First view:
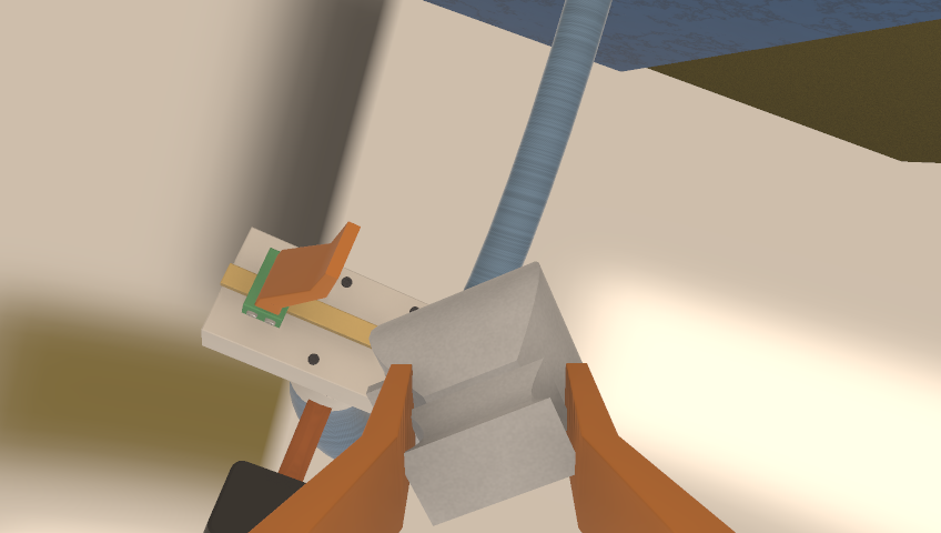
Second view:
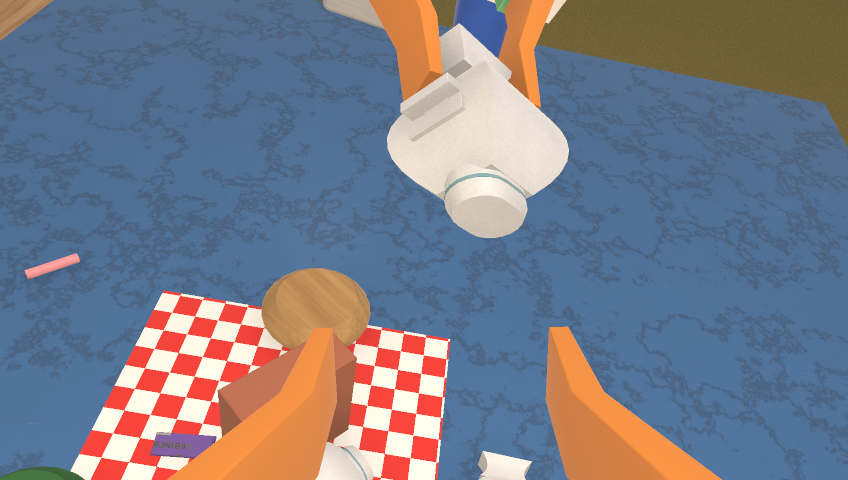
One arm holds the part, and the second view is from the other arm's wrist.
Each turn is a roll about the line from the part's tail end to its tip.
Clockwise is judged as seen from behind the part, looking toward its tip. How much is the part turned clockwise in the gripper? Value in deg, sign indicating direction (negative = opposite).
-23.0
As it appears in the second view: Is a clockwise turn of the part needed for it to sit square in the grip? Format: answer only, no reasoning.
No
